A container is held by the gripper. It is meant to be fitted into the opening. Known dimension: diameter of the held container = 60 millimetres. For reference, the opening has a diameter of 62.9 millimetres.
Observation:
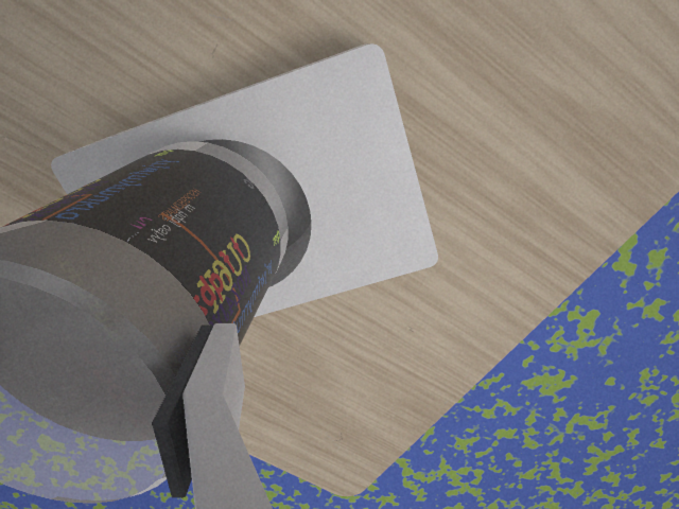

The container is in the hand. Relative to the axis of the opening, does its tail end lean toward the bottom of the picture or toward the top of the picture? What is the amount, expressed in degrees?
1 degree down
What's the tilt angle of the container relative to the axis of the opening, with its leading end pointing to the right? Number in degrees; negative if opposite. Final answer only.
6
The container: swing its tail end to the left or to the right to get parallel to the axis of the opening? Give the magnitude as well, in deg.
6 degrees right
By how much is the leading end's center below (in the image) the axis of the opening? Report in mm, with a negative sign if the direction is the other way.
-2.6
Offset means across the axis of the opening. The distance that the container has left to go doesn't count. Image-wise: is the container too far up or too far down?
Too far up
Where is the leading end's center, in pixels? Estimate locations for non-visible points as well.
[208, 222]
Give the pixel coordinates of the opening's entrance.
[229, 222]
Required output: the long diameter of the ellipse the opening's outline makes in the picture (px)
170
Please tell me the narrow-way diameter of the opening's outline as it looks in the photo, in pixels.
148
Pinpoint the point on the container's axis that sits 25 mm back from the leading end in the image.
[179, 252]
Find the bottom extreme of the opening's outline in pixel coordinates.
[237, 293]
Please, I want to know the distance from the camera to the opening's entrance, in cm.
17.6 cm
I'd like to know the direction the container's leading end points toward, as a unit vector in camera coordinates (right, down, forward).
[0.10, -0.44, 0.89]
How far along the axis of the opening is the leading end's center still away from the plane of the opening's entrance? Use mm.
6.7 mm
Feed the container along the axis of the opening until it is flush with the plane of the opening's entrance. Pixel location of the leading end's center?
[213, 216]
